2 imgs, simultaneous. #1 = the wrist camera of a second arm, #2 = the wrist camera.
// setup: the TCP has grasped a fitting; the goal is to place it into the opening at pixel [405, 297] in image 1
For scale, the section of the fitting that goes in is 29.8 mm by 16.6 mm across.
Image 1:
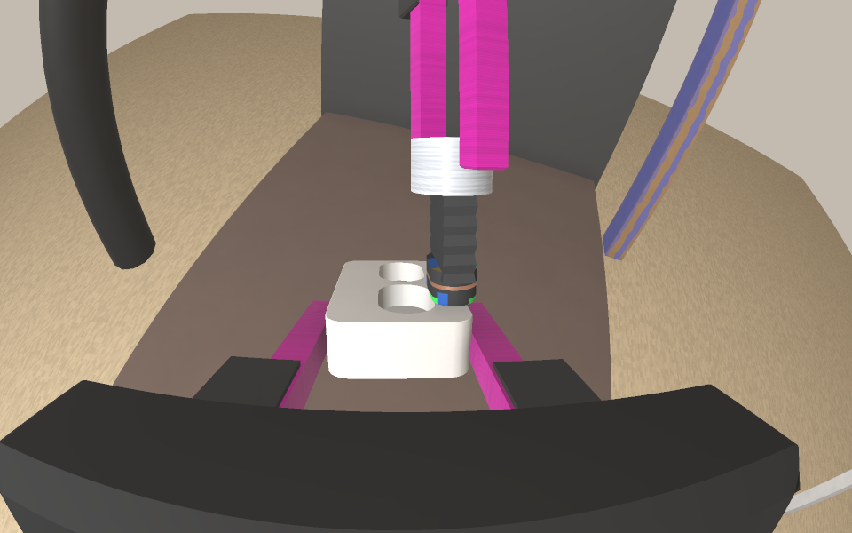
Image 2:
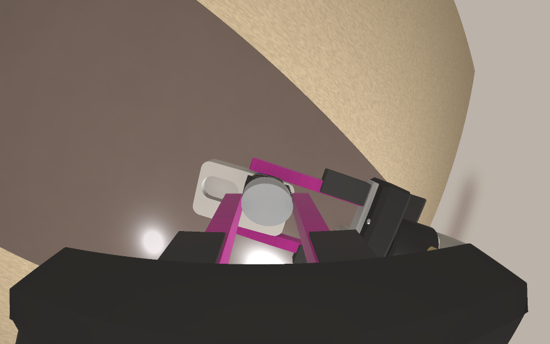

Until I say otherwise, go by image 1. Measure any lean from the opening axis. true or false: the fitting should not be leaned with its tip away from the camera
true
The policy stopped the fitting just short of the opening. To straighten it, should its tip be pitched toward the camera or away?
Its tip should be pitched toward the camera.
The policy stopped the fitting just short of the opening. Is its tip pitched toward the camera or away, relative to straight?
Its tip is pitched away from the camera.
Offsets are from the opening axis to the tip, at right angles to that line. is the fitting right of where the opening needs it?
yes
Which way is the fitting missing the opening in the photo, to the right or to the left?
It's missing it to the right.
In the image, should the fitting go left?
Yes
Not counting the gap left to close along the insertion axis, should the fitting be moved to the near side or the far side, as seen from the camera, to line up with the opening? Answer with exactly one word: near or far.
near
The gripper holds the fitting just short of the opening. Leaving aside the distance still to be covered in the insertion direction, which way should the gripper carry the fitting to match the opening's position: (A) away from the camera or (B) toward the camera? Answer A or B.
B
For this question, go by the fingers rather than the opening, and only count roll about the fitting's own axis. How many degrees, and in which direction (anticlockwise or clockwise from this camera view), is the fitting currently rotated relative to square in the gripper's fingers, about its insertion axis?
15°, clockwise
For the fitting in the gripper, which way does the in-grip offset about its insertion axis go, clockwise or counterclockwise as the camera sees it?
clockwise
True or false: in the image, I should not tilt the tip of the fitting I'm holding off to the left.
False
